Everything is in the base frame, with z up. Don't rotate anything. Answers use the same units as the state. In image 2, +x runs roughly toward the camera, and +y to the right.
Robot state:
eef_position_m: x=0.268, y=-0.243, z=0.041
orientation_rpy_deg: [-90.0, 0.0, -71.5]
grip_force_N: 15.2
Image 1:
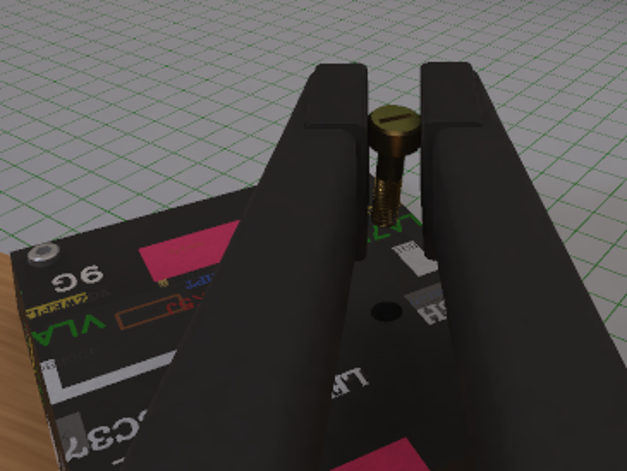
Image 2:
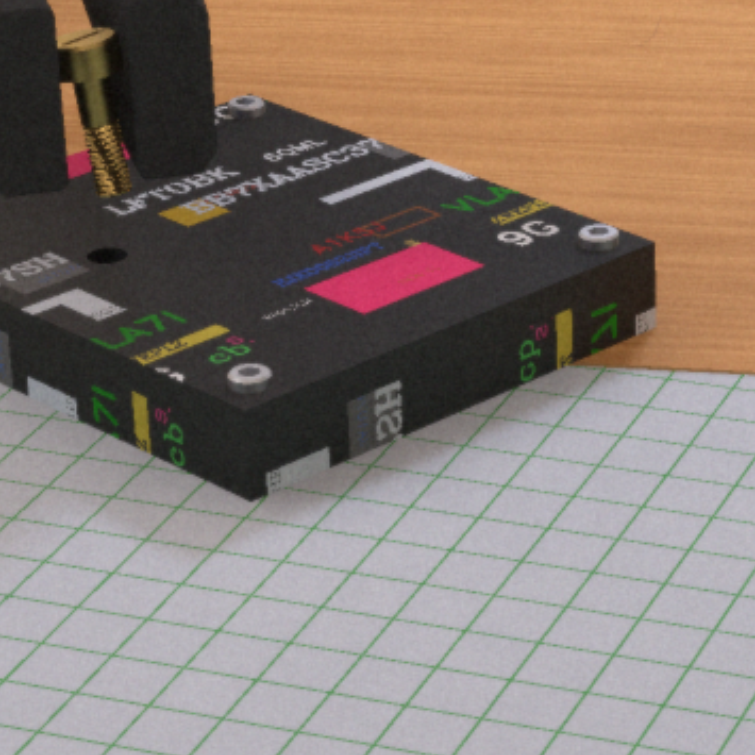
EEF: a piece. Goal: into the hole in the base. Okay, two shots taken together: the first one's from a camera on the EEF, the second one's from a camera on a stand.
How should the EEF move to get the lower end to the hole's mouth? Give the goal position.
x=0.260, y=-0.246, z=0.028
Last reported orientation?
[-90.0, 0.0, -71.5]
